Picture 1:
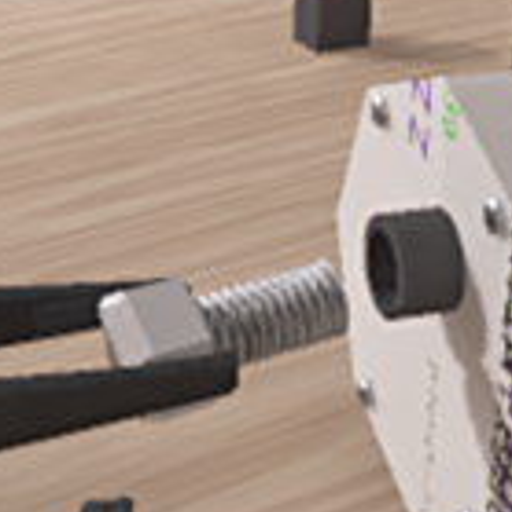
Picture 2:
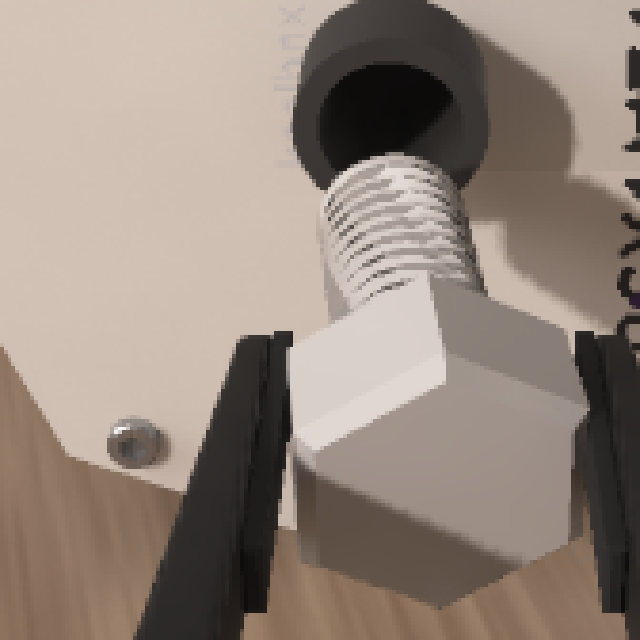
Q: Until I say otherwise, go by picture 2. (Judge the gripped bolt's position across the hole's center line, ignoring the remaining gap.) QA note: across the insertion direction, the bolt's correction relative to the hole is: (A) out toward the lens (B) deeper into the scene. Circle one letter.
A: A
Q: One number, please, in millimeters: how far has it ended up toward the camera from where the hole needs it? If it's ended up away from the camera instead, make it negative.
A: -5 mm
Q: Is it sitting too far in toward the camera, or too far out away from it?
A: Too far out away from it
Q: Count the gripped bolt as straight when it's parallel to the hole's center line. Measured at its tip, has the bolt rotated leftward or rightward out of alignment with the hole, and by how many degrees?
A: Leftward, 8°
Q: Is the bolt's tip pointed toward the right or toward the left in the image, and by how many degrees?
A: Toward the left, 8°
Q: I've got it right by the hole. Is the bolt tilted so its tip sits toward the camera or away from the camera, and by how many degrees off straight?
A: Tip toward the camera, 5°
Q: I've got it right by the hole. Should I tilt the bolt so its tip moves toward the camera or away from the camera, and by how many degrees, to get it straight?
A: Tip away from the camera, 5°
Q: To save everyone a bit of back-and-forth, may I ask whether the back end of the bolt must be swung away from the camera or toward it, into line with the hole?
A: Toward
